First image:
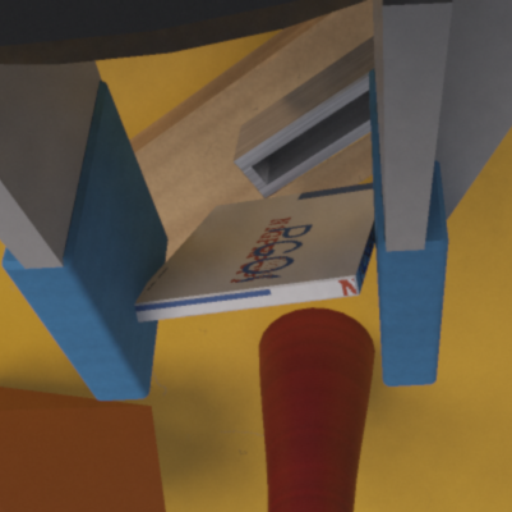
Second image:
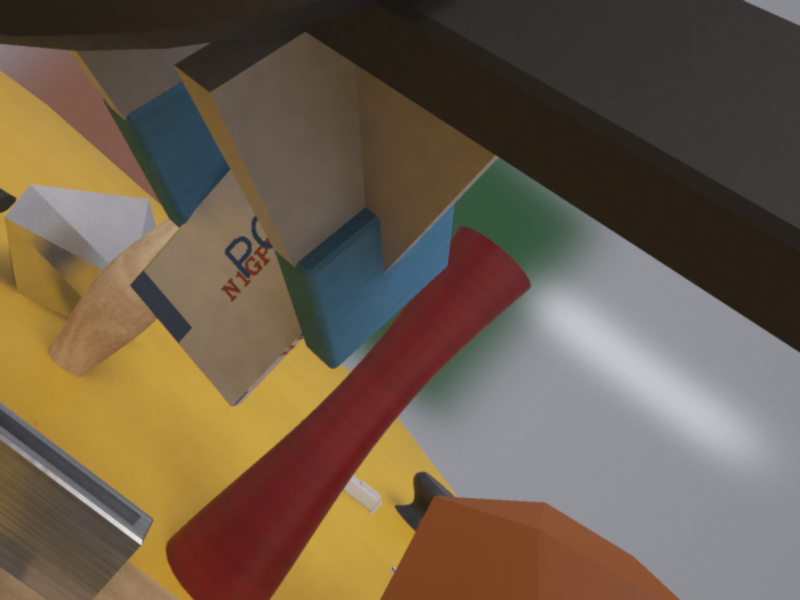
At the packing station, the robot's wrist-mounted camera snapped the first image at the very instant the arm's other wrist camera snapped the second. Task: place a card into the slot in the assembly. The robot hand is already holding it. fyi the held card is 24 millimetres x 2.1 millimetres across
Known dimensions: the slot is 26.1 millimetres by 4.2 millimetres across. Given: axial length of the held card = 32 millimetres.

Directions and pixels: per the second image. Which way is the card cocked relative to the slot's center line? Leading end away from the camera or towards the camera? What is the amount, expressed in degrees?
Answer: 15° away
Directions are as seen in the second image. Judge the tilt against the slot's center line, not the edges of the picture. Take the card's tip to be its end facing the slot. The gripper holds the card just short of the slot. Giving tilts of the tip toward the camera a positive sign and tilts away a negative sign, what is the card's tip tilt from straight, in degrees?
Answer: -15°
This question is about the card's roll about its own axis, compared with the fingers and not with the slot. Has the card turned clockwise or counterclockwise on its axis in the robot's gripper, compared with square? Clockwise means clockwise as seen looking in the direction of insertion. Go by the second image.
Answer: Counterclockwise
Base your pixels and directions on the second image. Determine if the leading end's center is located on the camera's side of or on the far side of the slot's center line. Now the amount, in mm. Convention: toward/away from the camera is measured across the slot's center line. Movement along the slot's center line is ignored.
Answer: 3 mm to the camera's side
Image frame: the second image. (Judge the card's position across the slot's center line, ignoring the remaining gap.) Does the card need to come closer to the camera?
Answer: No.
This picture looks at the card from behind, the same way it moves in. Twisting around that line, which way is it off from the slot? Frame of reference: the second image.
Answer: Clockwise.
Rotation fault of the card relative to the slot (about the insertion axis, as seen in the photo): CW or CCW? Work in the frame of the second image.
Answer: CW
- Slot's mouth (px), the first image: (322, 135)
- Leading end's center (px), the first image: (302, 200)
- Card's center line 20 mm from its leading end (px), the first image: (268, 255)
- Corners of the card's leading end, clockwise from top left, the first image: (216, 205), (387, 179), (389, 195), (221, 219)
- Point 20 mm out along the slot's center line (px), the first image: (319, 199)
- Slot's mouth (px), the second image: (66, 467)
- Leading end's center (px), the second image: (183, 344)
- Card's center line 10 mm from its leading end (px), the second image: (227, 295)
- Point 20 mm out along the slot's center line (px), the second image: (162, 364)
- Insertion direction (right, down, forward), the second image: [-0.66, 0.74, -0.09]
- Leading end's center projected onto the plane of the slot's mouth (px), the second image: (60, 476)
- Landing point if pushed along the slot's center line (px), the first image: (308, 119)
